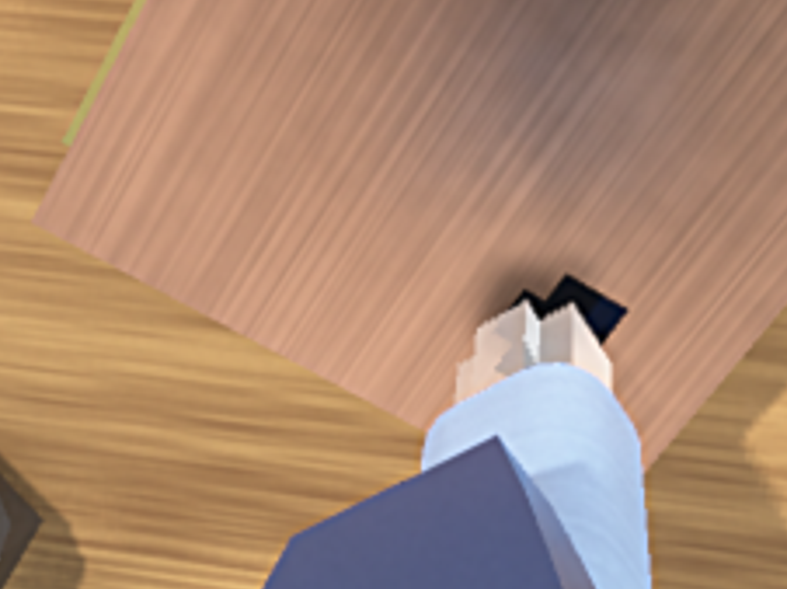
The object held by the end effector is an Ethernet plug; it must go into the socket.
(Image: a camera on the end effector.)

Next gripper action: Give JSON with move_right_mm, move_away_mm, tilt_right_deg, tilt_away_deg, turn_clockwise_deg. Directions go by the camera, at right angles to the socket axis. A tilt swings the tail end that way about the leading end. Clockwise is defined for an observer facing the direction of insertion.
{"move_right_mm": 2.4, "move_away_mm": 0.4, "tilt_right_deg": 1, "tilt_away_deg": 3, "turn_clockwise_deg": -26}
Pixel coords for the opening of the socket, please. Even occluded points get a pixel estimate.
[560, 340]
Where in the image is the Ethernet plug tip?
[534, 362]
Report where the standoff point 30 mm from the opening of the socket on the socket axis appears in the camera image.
[565, 542]
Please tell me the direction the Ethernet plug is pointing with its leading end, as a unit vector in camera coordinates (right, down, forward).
[0.02, -0.54, 0.84]
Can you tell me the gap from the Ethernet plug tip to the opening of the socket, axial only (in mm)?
4.5 mm
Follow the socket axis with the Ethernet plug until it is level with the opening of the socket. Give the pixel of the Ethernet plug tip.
[534, 336]
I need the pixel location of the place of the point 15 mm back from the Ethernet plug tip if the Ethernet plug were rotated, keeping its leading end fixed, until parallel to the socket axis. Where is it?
[534, 459]
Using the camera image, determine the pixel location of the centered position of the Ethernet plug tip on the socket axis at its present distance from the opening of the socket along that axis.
[561, 366]
